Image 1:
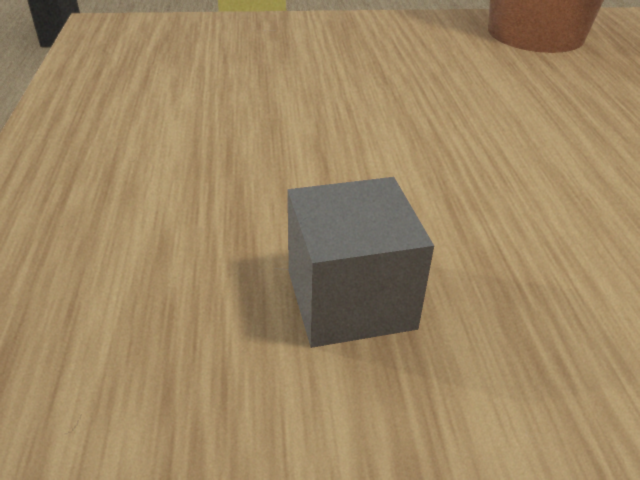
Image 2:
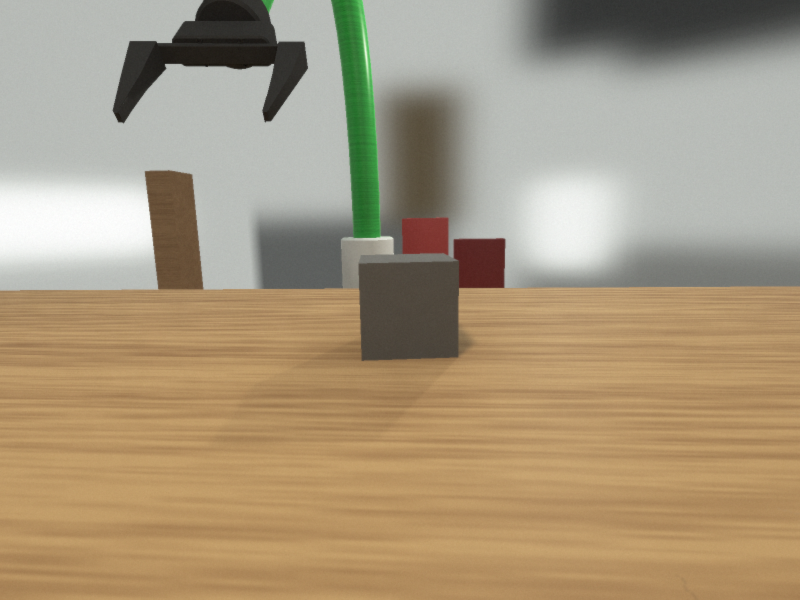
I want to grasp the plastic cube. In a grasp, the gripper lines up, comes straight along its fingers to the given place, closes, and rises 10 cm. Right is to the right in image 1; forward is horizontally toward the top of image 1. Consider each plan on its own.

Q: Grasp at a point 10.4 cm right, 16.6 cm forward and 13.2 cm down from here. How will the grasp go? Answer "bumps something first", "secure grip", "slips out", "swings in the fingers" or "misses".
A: bumps something first

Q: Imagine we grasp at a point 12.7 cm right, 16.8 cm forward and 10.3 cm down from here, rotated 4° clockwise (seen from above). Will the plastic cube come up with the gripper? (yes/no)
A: yes

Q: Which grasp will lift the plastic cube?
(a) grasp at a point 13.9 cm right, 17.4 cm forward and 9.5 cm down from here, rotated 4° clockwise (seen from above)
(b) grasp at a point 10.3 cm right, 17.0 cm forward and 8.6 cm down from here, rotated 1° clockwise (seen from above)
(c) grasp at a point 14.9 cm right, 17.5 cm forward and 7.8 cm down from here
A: (a)

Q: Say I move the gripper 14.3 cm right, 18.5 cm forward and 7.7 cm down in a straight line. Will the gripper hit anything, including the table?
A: No.
